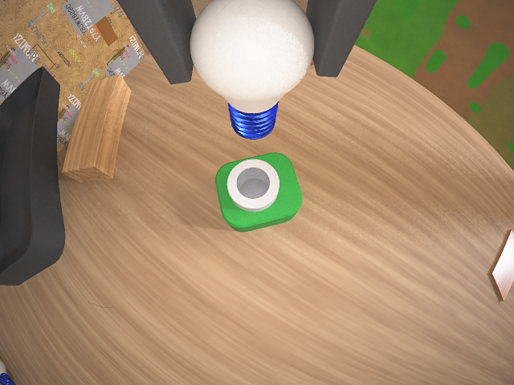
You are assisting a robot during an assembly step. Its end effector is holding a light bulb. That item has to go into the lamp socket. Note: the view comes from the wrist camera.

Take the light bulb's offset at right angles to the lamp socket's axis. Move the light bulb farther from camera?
No
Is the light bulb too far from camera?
Yes
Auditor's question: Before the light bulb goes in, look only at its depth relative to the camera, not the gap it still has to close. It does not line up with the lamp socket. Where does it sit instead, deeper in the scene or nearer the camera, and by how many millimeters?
Deeper in the scene, 9.7 mm
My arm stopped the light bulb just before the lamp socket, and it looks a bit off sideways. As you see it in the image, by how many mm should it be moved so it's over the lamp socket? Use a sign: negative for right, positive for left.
+2.2 mm
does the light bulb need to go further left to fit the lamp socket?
yes
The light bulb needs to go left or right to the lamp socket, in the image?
Left
